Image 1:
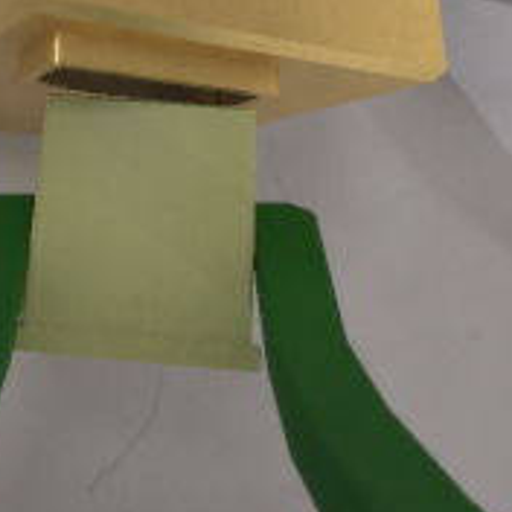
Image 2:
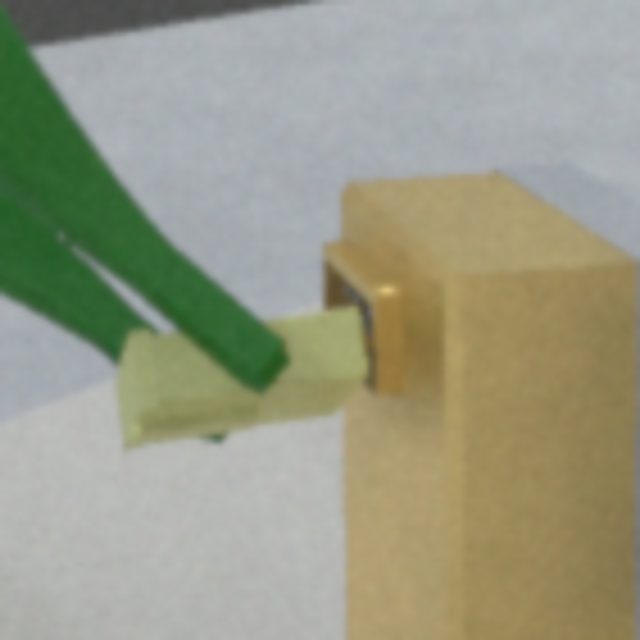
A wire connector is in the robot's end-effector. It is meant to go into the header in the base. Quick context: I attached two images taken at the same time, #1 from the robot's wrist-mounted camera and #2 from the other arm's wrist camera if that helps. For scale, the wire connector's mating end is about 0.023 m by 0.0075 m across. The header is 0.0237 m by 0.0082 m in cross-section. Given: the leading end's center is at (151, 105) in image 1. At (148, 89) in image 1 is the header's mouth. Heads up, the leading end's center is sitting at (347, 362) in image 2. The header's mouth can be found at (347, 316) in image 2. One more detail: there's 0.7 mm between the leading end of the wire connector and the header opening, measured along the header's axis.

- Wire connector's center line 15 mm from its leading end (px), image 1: (141, 253)
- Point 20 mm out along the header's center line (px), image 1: (140, 300)
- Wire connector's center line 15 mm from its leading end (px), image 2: (212, 381)
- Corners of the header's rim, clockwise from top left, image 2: (324, 256), (371, 304), (372, 380), (325, 326)
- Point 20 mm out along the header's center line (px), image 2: (168, 330)
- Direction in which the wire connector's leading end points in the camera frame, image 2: [0.96, -0.09, 0.28]
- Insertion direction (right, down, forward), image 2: [0.95, -0.04, 0.30]
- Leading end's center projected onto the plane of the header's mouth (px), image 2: (353, 361)
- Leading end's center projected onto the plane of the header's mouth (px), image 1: (151, 99)

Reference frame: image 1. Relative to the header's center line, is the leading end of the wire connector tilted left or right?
Right

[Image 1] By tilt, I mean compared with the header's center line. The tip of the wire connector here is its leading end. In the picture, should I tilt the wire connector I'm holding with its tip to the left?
Yes

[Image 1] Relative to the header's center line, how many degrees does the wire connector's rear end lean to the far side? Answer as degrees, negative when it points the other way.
3

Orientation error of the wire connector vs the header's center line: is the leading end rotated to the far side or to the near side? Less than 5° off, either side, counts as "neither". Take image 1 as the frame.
neither

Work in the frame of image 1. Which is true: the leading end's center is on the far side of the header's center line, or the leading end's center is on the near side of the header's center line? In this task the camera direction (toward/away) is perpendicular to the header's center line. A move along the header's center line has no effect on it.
Far side

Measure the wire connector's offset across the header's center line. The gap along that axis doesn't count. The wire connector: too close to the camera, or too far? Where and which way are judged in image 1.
Too far

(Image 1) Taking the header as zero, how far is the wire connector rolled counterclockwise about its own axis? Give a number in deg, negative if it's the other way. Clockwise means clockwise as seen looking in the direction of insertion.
27

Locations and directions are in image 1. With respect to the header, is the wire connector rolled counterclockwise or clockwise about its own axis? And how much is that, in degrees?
27° counterclockwise

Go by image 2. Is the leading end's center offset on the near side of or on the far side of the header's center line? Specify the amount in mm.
1.4 mm to the near side

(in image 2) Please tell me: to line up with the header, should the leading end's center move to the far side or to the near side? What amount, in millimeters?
1.4 mm to the far side
